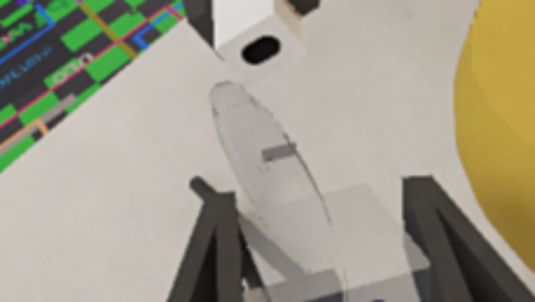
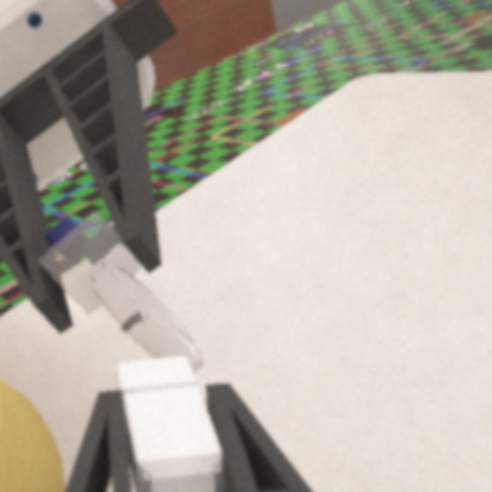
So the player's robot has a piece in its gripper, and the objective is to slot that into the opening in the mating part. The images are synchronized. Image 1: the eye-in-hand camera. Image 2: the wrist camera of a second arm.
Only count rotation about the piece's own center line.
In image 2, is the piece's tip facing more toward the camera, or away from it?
toward
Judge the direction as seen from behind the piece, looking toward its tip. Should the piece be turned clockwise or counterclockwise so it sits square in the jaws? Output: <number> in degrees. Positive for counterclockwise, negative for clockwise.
-1.2
